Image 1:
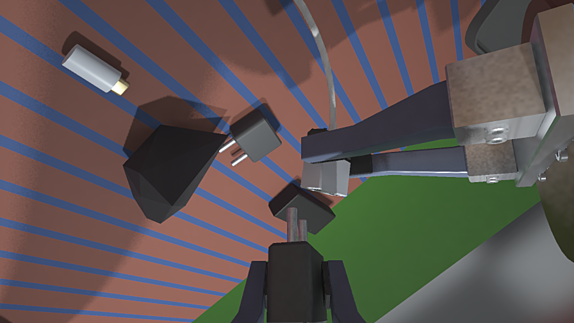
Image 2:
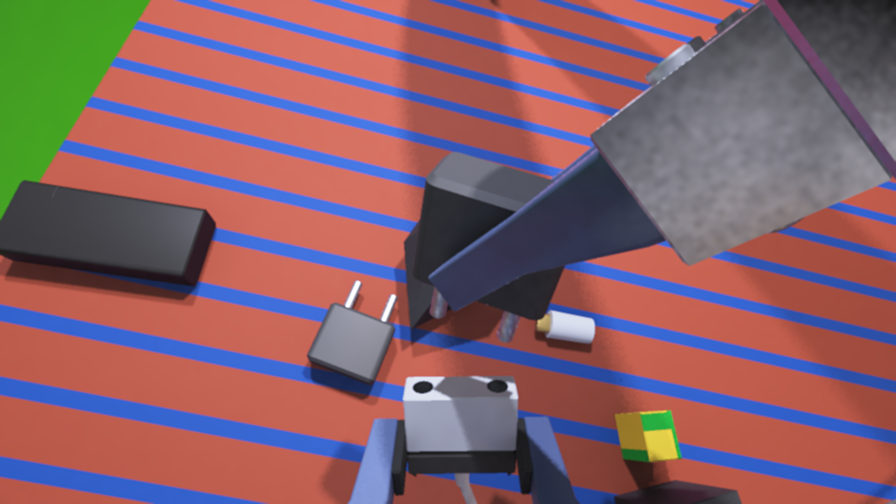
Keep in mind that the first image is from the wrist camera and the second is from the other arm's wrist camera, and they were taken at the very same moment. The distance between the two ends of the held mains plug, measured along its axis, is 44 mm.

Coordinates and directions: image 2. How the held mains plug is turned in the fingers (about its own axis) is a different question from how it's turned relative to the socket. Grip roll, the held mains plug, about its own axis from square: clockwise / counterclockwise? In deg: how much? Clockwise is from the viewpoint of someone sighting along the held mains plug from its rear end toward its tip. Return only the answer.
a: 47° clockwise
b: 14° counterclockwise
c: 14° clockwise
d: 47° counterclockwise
b
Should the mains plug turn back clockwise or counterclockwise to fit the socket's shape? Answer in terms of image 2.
counterclockwise
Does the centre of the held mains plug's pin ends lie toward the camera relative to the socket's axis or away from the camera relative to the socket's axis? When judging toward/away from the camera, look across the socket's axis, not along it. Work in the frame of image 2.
away
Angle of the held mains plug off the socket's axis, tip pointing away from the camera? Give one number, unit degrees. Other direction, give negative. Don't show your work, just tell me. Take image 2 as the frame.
+17
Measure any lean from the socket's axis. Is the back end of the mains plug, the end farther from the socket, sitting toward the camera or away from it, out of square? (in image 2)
Toward the camera
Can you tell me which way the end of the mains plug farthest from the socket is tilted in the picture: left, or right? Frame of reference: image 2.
Right
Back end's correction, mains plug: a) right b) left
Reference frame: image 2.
b
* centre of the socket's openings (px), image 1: (325, 192)
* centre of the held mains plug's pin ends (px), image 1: (297, 214)
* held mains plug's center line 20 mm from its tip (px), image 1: (298, 260)
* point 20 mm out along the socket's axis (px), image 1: (319, 238)
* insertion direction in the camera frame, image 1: [0.14, -0.98, 0.15]
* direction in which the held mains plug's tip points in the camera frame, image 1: [0.00, -0.89, 0.46]
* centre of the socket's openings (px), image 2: (460, 386)
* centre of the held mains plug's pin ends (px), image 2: (470, 325)
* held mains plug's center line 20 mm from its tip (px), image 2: (485, 268)
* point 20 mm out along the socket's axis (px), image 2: (458, 316)
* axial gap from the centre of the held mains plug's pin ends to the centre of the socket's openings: 11 mm
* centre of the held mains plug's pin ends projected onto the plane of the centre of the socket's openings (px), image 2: (470, 362)
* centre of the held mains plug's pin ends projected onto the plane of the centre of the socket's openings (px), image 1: (300, 189)
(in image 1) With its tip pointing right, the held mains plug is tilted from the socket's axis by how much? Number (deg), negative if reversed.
-9
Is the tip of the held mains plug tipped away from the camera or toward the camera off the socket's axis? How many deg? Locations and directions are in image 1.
18° away
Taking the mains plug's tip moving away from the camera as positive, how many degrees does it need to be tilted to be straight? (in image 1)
-18°
